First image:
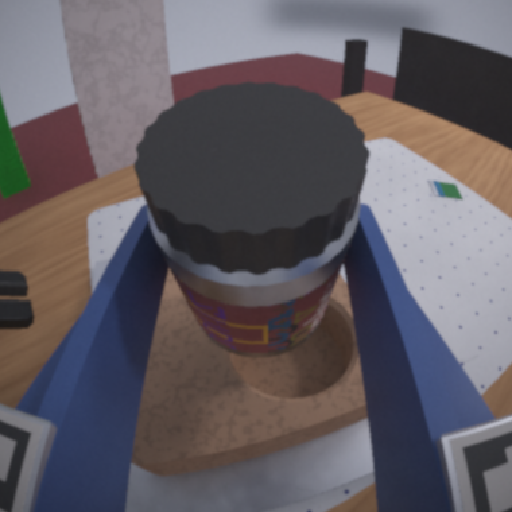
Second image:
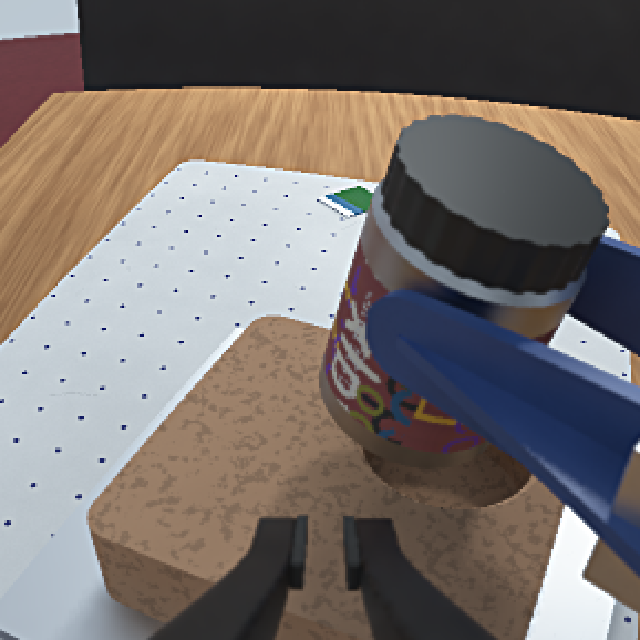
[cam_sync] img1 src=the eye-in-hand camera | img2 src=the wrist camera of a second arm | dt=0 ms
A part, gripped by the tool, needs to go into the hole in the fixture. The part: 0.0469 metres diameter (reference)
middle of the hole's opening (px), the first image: (291, 337)
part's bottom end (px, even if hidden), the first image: (258, 295)
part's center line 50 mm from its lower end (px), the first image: (253, 200)
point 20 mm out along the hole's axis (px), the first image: (294, 307)
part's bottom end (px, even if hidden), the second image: (408, 397)
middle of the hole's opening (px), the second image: (450, 438)
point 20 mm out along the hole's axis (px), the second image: (461, 380)
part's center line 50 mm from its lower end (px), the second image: (476, 242)
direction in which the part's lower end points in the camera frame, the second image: [-0.22, 0.58, 0.78]
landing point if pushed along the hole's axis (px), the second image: (402, 447)
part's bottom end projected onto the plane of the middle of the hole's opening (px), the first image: (259, 321)
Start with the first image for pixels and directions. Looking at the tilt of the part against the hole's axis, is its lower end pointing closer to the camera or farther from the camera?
farther
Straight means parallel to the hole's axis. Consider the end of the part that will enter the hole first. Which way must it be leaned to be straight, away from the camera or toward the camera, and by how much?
Toward the camera, 13°
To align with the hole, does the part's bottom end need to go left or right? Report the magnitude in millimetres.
right, 12 mm
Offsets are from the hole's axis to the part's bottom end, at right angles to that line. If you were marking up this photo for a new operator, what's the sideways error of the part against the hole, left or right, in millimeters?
Left, 12 mm
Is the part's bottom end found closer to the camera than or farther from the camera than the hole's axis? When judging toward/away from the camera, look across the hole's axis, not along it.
farther
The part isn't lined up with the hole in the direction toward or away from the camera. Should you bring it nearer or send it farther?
Nearer
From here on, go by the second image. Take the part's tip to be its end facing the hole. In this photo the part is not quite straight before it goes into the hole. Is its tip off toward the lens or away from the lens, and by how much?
Away from the lens, 7°
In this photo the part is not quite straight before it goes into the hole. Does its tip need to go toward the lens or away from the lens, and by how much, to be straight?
Toward the lens, 7°
